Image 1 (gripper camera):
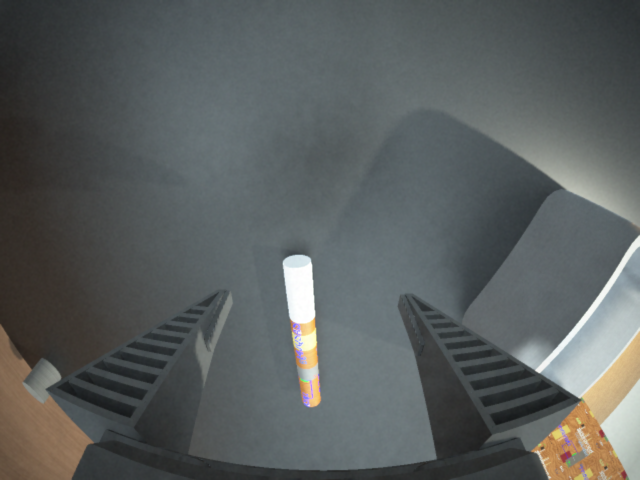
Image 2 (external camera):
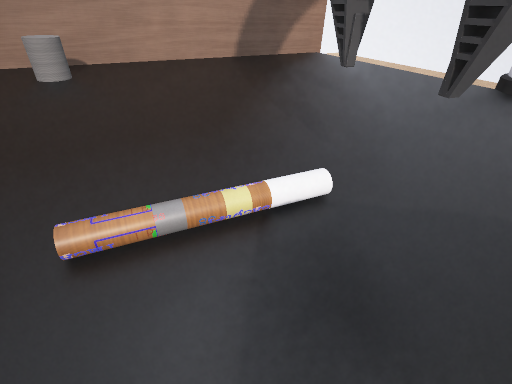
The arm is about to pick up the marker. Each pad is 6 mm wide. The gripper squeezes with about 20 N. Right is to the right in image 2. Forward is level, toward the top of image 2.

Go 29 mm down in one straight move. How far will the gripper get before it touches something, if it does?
All the way
